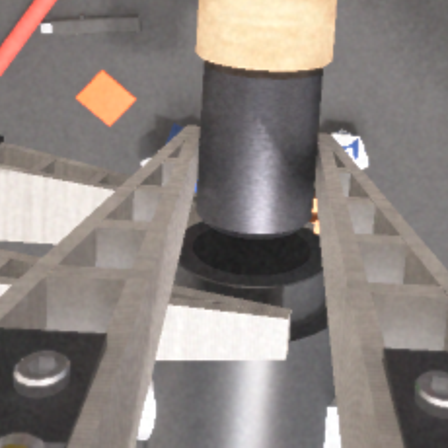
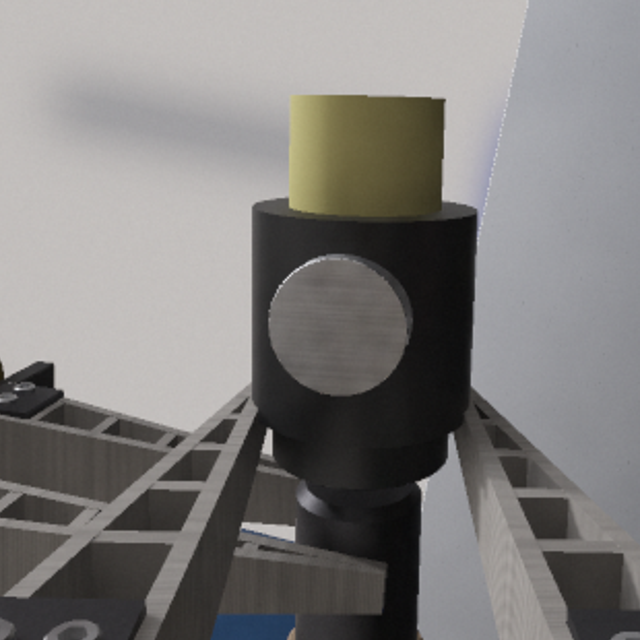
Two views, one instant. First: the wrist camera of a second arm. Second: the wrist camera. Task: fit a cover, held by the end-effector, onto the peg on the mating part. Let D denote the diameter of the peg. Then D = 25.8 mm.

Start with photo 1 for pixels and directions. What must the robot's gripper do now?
It's lined up and straight, so slide it straight on.
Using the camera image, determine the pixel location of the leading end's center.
(251,247)
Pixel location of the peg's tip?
(253,217)
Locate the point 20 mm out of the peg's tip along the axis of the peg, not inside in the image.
(248,303)
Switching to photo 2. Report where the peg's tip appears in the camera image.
(359,482)
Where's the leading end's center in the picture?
(359,450)
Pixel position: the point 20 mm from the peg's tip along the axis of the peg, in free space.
(361,388)
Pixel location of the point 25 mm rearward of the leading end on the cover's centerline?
(362,330)
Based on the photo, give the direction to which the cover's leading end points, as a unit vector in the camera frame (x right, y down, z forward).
[-0.02, 0.99, 0.15]
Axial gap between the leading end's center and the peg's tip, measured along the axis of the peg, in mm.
7 mm
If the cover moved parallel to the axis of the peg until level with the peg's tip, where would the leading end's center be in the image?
(359,482)
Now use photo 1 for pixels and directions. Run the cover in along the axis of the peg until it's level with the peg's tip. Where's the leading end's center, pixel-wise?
(253,217)
